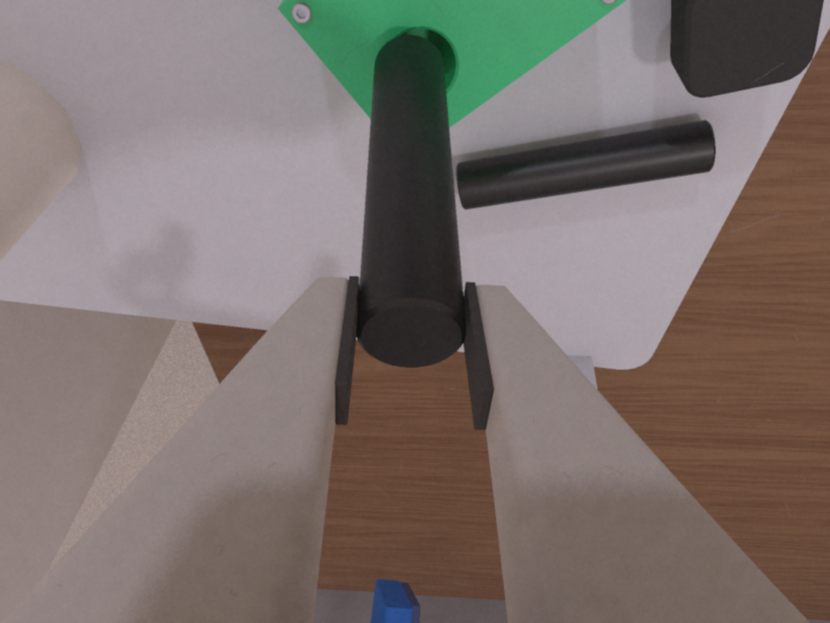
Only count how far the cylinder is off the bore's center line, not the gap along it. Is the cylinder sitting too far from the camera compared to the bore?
No

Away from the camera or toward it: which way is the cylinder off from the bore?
toward

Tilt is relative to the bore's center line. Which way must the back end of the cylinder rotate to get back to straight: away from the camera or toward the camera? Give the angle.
Toward the camera, 9.2°

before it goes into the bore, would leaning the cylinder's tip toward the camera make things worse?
yes

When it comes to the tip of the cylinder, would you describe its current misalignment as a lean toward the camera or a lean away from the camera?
Toward

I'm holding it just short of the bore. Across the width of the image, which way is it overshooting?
To the left.
